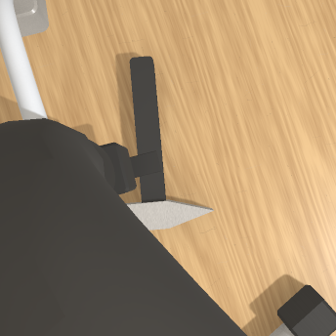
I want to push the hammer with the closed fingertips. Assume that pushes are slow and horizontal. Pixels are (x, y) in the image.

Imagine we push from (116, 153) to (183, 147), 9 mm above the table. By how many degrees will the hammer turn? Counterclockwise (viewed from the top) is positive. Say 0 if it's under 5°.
-42
